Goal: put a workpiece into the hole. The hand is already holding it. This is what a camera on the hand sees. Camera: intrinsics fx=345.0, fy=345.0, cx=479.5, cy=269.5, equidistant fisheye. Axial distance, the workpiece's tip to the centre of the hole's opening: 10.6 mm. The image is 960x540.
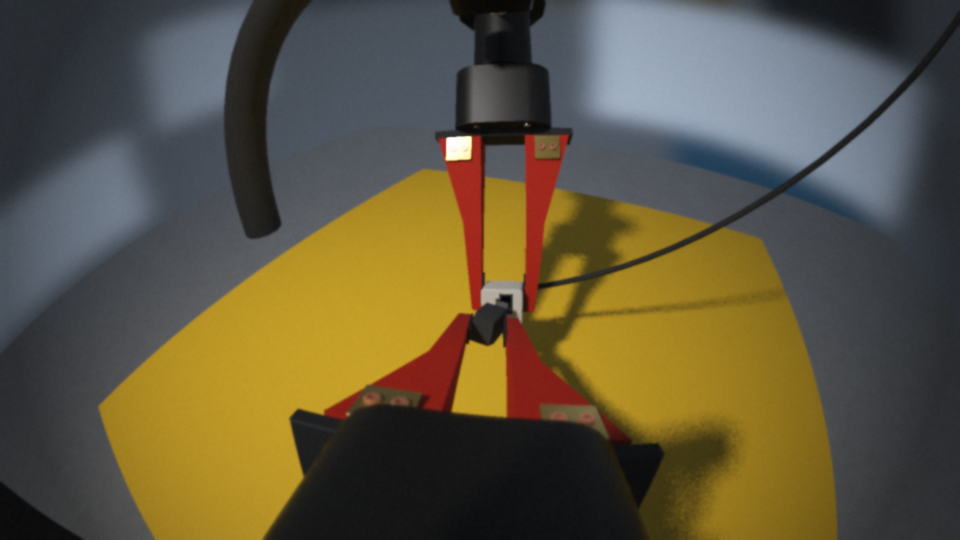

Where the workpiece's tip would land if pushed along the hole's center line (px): (503, 305)
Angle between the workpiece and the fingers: 18 degrees

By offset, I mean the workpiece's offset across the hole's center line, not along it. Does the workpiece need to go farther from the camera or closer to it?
Closer to the camera, by 1 mm.

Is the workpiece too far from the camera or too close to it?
Too far from the camera, by 1 mm.
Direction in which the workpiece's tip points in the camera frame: [0.36, -0.21, 0.91]

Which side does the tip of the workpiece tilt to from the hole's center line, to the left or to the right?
Right

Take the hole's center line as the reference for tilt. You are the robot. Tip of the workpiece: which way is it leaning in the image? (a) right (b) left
a
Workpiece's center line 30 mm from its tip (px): (485, 327)

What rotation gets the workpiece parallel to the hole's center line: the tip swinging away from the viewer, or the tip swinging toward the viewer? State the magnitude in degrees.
Away, 5 degrees

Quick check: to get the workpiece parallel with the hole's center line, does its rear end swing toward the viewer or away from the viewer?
Toward

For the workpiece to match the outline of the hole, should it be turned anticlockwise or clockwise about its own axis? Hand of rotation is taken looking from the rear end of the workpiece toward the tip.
Anticlockwise
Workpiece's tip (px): (501, 310)
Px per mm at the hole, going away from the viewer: 1.4
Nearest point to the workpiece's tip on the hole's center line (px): (504, 308)
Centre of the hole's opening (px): (505, 304)
